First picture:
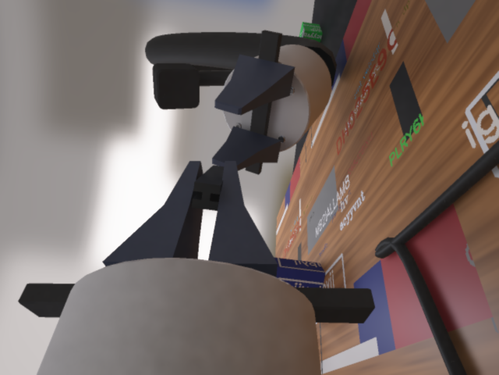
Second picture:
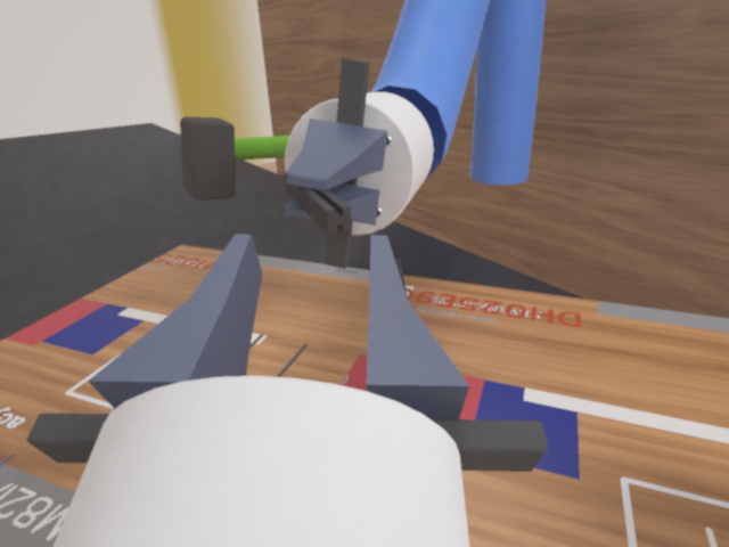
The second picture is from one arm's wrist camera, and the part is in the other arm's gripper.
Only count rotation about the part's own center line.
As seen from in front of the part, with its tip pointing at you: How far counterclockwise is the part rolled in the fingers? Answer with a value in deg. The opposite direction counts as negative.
8
